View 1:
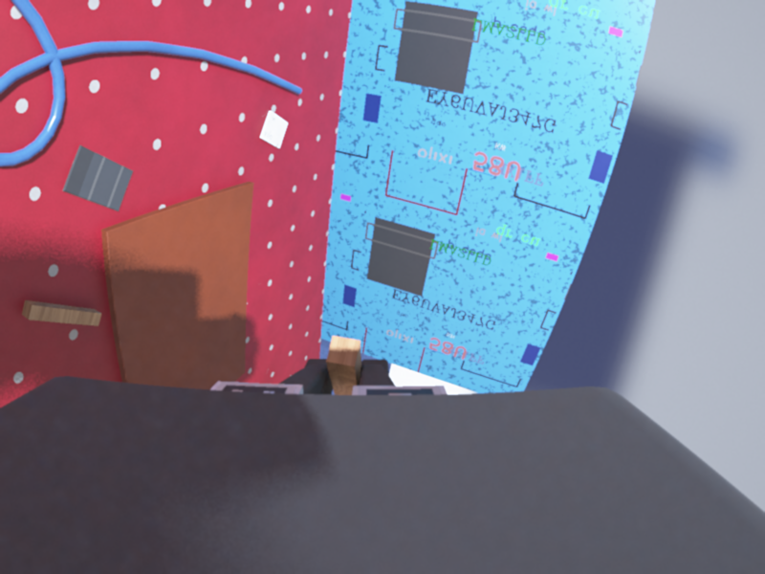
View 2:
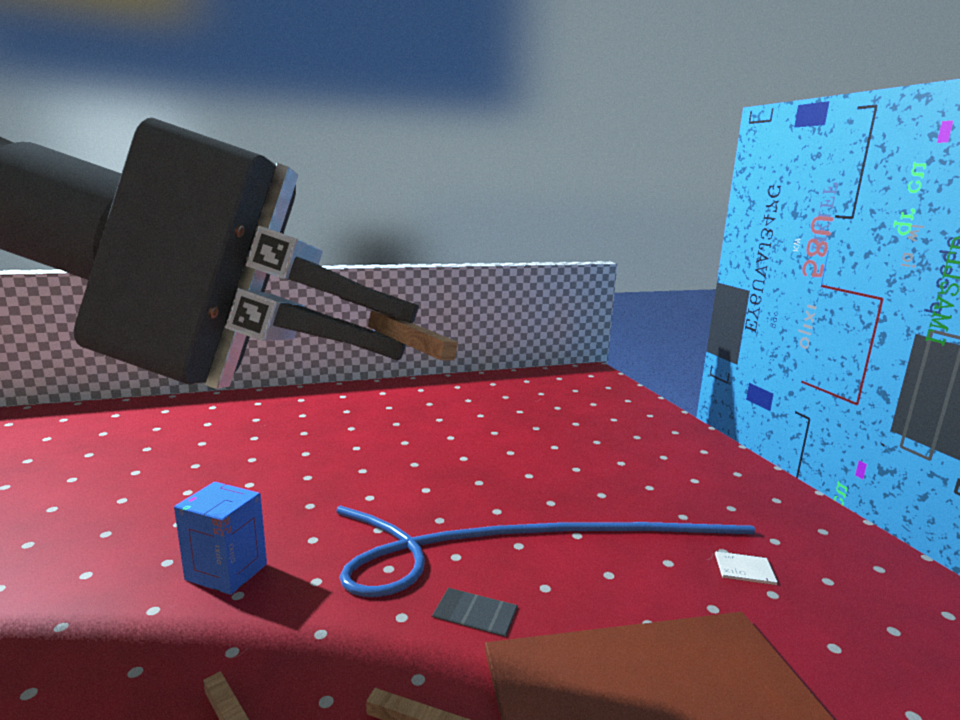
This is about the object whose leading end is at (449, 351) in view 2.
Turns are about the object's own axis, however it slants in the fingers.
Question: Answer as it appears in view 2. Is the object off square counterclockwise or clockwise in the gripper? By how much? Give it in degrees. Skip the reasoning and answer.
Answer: 10° counterclockwise

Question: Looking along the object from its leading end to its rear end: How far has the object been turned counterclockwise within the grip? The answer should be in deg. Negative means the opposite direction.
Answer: 10

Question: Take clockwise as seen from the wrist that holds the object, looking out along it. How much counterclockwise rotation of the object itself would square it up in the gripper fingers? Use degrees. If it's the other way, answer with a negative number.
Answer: 10
